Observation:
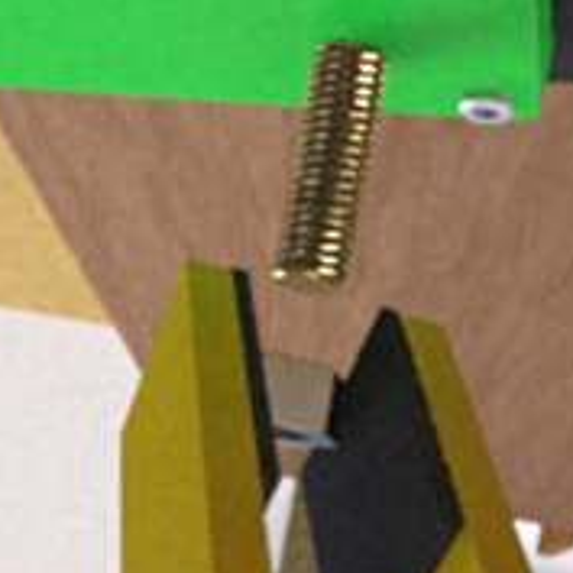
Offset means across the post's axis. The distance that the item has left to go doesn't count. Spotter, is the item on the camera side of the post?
No

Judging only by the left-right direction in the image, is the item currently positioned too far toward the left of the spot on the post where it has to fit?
Yes
